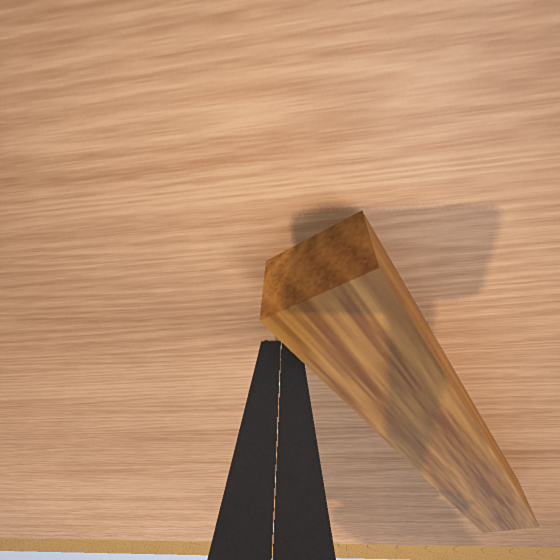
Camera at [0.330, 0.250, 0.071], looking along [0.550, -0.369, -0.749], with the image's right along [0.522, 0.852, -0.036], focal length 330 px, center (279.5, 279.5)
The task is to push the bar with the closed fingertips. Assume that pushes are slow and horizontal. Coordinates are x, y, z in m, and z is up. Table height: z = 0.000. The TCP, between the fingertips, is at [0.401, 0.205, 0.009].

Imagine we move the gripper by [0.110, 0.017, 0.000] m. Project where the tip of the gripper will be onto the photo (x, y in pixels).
[431, 465]

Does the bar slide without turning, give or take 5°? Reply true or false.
true

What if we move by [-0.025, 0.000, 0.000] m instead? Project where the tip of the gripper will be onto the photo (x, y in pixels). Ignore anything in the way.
[231, 302]

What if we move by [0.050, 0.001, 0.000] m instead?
[350, 419]
